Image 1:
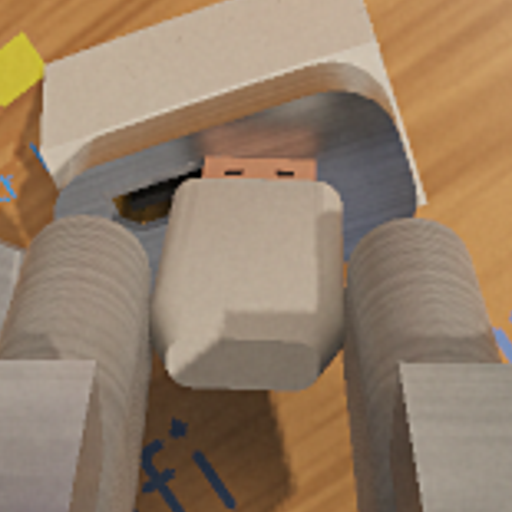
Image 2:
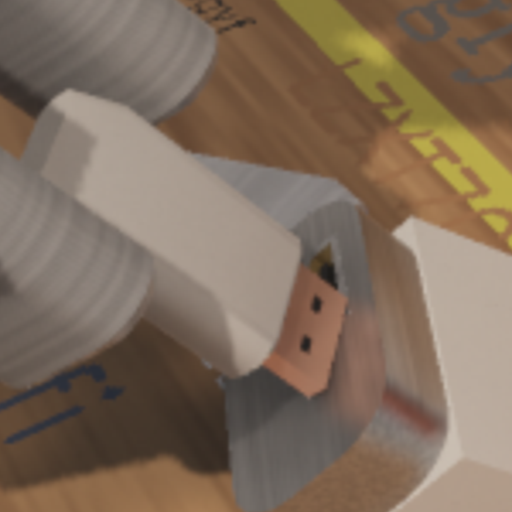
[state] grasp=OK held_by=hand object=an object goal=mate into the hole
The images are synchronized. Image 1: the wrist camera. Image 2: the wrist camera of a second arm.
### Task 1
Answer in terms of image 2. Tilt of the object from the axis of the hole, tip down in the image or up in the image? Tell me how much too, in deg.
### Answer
down, 1°

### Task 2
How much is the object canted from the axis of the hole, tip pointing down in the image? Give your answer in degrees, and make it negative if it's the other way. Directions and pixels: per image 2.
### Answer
+1

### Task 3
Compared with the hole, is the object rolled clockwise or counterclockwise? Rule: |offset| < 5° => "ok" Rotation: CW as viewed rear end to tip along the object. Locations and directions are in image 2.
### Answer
clockwise

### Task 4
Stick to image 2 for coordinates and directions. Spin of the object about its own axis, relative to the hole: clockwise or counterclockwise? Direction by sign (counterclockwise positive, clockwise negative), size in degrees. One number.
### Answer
-20

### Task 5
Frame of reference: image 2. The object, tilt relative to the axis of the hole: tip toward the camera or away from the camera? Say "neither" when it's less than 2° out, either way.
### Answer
toward

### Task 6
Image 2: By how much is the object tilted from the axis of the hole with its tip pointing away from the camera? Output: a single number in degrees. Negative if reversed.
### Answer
-3

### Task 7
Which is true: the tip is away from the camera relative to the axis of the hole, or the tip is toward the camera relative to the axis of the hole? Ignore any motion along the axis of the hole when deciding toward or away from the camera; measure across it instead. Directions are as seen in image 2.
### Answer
toward

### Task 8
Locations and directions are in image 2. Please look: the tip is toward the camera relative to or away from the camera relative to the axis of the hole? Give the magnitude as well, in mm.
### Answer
toward, 11 mm

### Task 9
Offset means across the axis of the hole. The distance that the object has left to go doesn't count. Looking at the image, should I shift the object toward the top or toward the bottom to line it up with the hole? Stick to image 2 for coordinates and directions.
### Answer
Shift it toward the top of the image.
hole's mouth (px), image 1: [170, 196]
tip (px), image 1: [260, 173]
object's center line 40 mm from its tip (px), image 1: [243, 357]
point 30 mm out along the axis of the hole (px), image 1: [153, 323]
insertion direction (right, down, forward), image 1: [0.02, -0.59, 0.81]
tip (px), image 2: [324, 351]
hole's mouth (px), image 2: [321, 289]
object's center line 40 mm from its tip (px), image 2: [50, 149]
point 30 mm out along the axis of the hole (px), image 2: [129, 149]
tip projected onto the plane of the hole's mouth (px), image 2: [327, 353]
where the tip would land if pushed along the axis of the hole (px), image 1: [260, 171]
